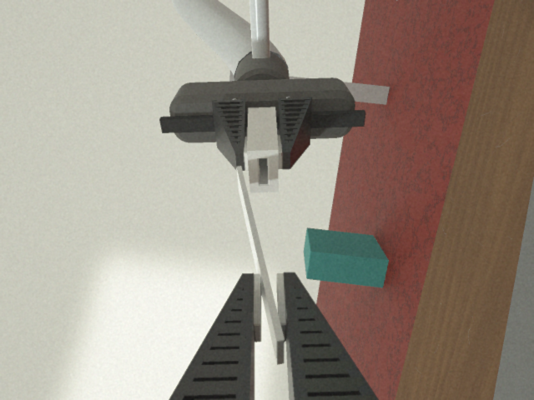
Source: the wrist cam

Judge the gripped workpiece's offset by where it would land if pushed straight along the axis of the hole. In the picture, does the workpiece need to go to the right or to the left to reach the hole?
It needs to go to the right.
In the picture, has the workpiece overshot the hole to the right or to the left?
It has overshot to the left.
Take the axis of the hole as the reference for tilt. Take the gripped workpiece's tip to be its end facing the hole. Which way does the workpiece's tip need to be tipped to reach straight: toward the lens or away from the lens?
Toward the lens, by 4°.
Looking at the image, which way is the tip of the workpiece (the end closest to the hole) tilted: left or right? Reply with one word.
left
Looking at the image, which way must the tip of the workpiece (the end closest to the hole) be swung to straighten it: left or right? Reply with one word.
right
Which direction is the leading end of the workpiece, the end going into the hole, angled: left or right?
left
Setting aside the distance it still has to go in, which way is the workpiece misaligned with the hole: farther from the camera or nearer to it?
Farther
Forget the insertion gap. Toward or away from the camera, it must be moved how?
Toward the camera
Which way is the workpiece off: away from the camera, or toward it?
away
